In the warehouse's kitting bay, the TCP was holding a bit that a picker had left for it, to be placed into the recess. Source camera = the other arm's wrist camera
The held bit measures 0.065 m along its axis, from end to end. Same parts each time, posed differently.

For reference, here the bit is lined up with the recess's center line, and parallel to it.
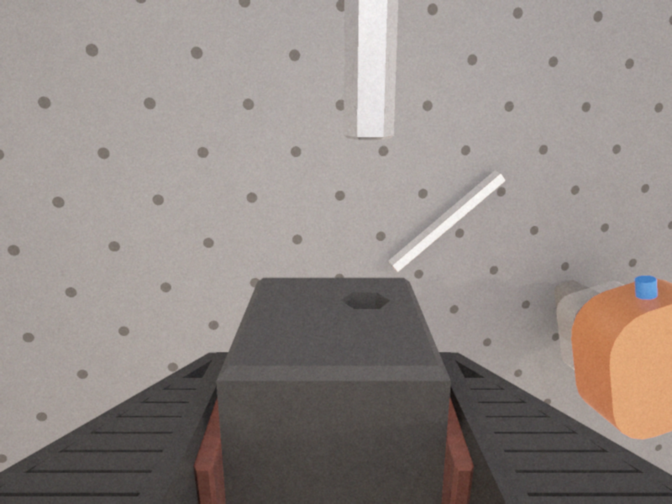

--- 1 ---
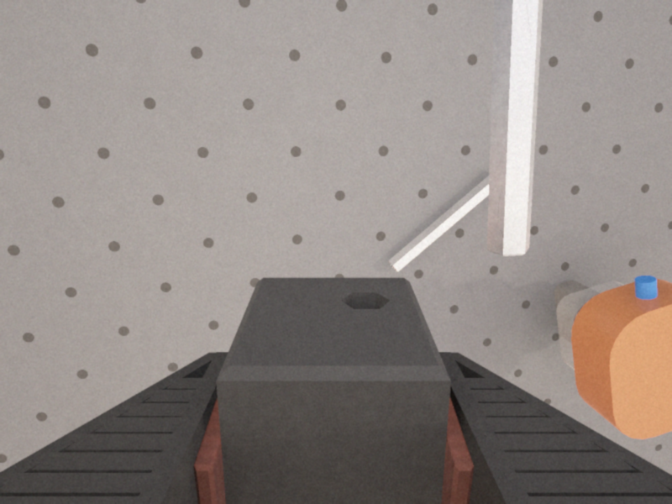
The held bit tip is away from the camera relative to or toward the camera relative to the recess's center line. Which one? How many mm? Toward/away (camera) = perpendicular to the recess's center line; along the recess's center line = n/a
Away, 14.7 mm
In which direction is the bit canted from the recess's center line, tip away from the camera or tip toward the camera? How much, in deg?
Away, 1°
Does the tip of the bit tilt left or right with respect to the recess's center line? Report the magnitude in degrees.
Right, 3°
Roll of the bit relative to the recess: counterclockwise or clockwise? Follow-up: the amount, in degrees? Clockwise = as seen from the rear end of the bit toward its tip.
Clockwise, 1°
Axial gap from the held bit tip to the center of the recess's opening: 6.0 mm

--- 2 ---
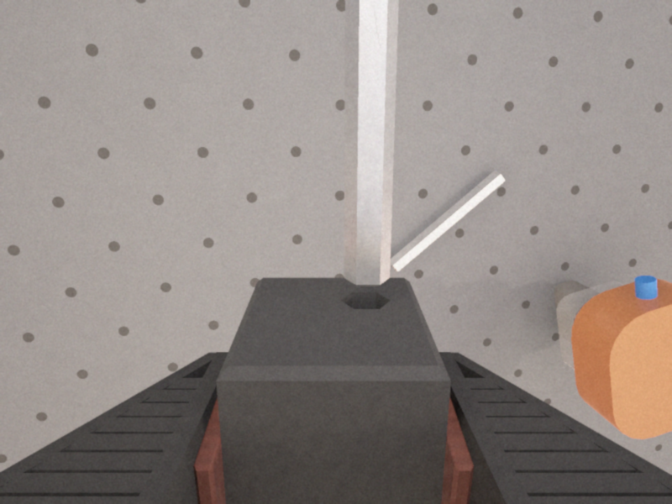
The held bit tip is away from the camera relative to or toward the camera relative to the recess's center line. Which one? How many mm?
Away, 0.2 mm
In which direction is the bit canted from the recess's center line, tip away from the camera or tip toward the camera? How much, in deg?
0°
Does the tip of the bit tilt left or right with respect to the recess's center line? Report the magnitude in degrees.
0°
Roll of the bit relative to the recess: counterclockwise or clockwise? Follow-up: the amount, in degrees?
0°
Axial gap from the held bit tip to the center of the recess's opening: 3.6 mm

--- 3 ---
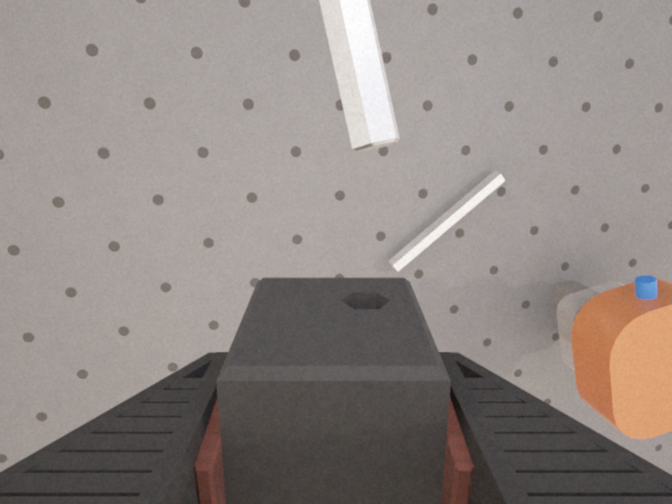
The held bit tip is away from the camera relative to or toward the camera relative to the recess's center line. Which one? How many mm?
Toward, 2.1 mm
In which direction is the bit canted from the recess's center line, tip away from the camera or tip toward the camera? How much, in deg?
Toward, 10°
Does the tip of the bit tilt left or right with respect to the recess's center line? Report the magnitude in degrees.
Right, 14°
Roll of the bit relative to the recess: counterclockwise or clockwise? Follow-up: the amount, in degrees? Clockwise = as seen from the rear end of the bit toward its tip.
Counterclockwise, 15°
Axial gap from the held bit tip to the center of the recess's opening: 25.8 mm

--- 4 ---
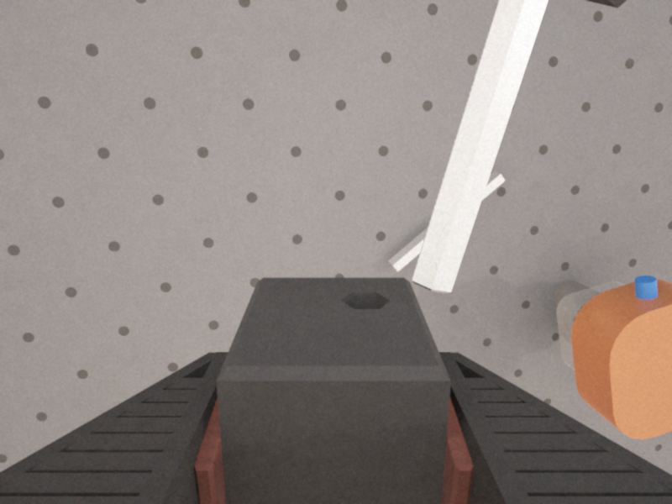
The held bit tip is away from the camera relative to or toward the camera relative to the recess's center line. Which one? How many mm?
Away, 2.7 mm
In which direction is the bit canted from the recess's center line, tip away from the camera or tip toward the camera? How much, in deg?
Toward, 6°
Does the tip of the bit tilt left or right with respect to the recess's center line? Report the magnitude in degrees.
Left, 14°
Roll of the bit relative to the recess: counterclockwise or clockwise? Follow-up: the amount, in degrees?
Counterclockwise, 19°
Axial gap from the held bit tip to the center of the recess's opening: 2.1 mm

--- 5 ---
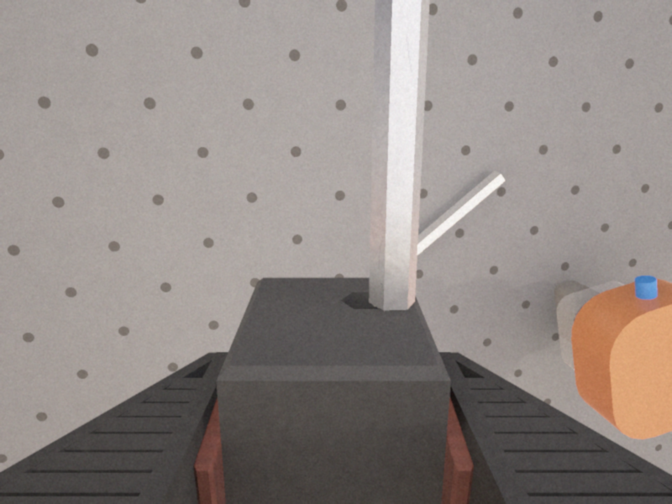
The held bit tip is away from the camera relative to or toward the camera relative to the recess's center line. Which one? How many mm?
Toward, 1.7 mm
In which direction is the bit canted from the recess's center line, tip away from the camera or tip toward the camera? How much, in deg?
0°
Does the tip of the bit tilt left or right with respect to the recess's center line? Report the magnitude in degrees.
0°
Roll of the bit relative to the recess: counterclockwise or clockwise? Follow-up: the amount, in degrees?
Counterclockwise, 3°
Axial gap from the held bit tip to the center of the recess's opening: 0.2 mm

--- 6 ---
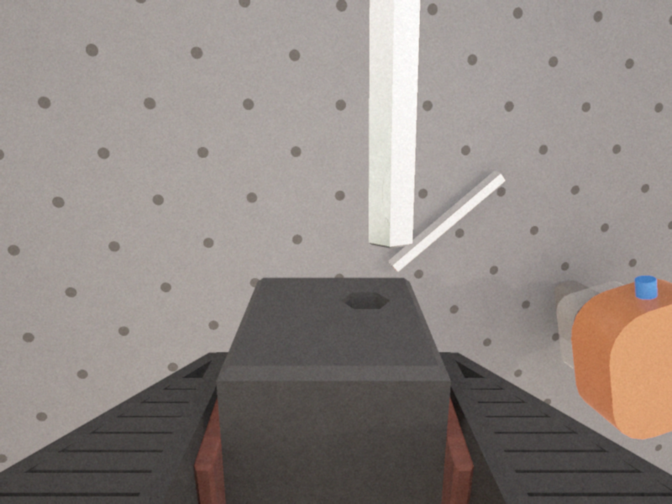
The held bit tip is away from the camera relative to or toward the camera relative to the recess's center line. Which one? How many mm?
Toward, 2.6 mm
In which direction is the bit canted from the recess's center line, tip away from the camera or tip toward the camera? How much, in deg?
0°
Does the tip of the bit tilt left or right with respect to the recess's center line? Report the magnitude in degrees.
Right, 1°
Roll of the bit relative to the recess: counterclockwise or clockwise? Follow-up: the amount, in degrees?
Counterclockwise, 23°
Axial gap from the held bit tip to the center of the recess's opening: 11.1 mm

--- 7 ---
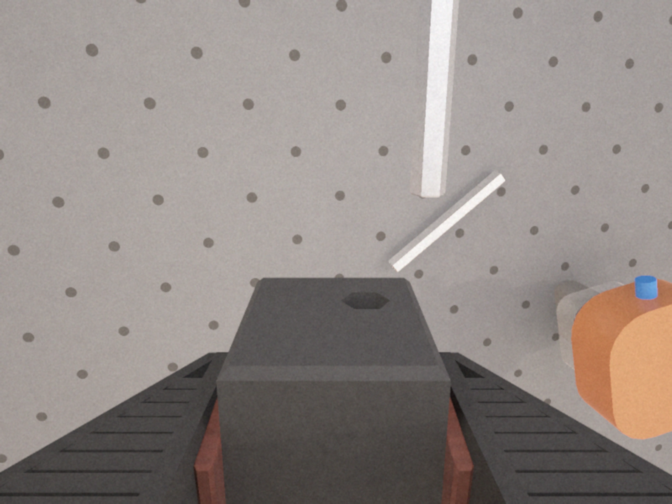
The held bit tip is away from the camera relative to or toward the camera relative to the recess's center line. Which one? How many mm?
Away, 30.2 mm
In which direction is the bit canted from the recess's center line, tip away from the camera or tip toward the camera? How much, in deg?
Away, 2°
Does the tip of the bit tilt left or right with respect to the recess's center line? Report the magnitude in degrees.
0°
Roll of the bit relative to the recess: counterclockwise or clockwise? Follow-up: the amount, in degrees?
0°
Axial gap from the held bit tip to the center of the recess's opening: 12.8 mm
